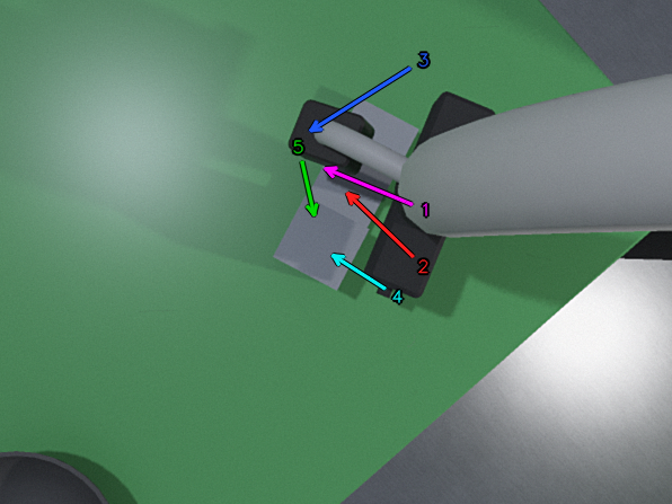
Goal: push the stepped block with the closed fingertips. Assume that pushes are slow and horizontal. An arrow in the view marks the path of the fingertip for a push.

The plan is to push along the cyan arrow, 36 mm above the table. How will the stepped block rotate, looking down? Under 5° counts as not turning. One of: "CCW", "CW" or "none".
CW
